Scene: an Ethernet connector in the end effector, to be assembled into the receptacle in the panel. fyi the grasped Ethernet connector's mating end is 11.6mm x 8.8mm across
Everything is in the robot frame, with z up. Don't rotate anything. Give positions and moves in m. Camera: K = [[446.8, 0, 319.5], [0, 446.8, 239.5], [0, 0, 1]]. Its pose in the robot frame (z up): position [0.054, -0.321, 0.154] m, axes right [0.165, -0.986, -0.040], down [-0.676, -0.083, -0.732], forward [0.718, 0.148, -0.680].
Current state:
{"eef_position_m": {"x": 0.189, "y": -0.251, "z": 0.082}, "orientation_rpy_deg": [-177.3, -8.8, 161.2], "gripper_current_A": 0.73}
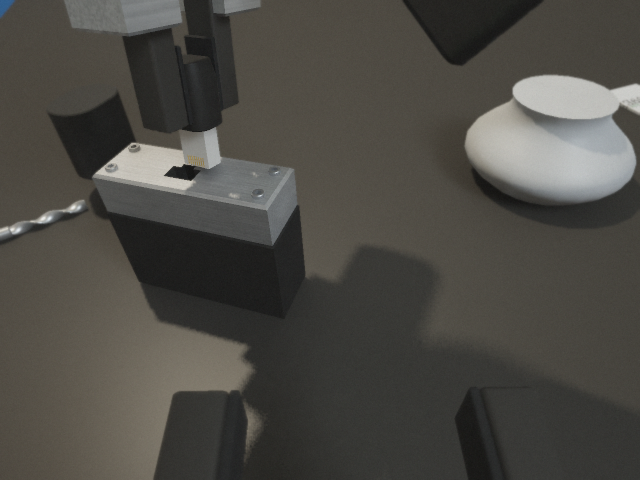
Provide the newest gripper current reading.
0.73 A
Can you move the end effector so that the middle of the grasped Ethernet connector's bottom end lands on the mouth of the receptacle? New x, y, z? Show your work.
Now at {"x": 0.189, "y": -0.251, "z": 0.082}
Move by {"x": -0.004, "y": 0.007, "z": -0.002}
x: 0.189 - 0.004 = 0.185
y: -0.251 + 0.007 = -0.244
z: 0.082 - 0.002 = 0.080
So: {"x": 0.185, "y": -0.244, "z": 0.080}
